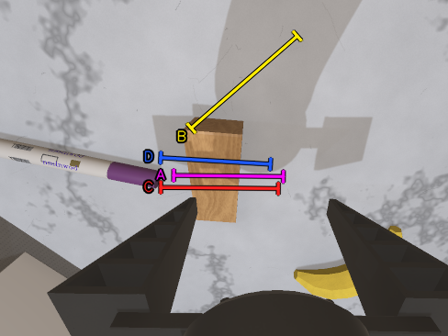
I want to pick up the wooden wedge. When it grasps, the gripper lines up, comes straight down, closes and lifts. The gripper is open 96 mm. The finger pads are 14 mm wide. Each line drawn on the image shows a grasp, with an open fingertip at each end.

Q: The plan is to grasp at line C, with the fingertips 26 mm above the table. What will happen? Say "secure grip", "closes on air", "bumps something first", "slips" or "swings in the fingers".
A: closes on air
